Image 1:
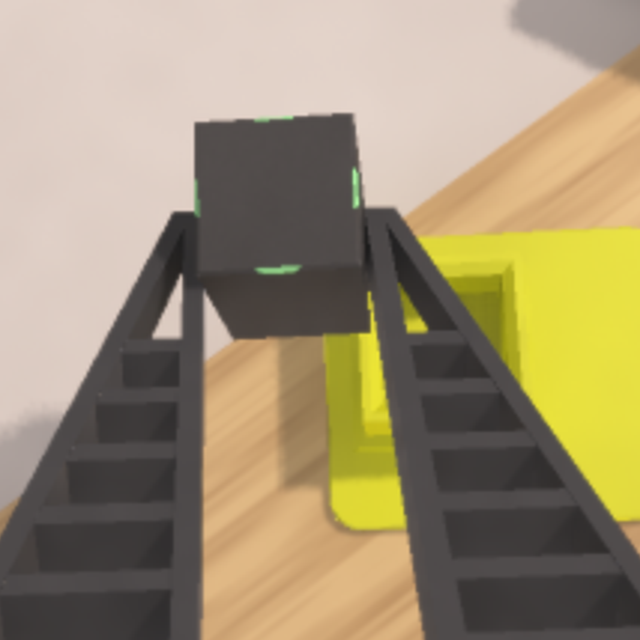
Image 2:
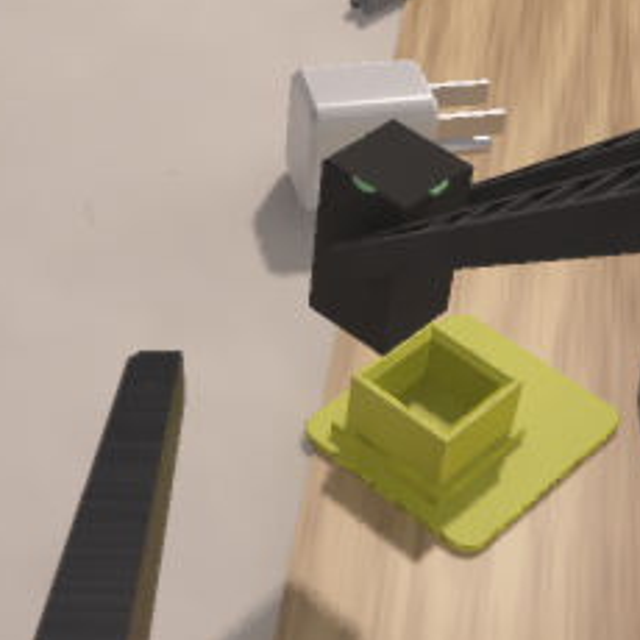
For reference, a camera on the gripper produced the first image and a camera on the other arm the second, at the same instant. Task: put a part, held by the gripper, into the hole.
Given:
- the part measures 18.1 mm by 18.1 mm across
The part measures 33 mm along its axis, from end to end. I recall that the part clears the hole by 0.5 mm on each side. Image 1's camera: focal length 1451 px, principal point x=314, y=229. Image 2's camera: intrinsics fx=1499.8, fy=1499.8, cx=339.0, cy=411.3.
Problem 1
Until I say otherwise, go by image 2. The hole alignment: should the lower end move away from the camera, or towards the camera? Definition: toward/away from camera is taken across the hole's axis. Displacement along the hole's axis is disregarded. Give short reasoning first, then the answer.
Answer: Image 2: lower end at x=377, y=310, hole at x=438, y=378
Image 1: lower end at x=299, y=270, hole at x=443, y=335
Let g be the gap along the axis, d the offset away from image 2's camera, and s the offset to the right in image 2
s ≈ -13.6 mm
In image 2 it looks 10.2 mm out along the axis: 0.72 g + 0.7 d + 0.02 s = 10.2
In image 1 it looks -19.4 mm across the axis (right is positive): 0.75 d + 0.66 s = -19.4
Solving: g = 28.1 mm, d = -13.9 mm
=> away
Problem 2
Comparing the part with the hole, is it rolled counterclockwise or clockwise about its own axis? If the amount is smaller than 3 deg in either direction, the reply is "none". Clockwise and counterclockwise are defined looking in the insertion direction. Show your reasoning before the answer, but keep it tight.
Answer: Across its lower end, its midline runs from x=342, y=286 to x=413, y=333
Matched to the hole, that would run from x=343, y=286 to x=413, y=334
So it's rolled about 0°
=> none
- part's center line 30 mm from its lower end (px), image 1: x=278, y=201
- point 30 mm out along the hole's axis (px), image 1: x=446, y=285
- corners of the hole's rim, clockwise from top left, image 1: x=376, y=277, x=502, y=271, x=511, y=395, x=382, y=401
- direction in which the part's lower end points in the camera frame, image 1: [0.07, 0.29, 0.95]
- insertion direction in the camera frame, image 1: [0.07, 0.29, 0.95]
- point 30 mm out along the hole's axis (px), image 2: x=459, y=265
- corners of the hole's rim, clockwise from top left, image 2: x=372, y=376, x=432, y=332, x=503, y=380, x=444, y=426
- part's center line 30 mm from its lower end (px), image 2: x=396, y=178
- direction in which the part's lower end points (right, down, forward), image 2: [-0.09, 0.69, 0.72]
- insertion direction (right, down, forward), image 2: [-0.09, 0.69, 0.72]
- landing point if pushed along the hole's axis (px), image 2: x=362, y=415
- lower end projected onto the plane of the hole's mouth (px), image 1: x=314, y=319
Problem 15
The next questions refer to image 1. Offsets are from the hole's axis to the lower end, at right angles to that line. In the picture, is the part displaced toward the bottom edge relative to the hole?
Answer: No
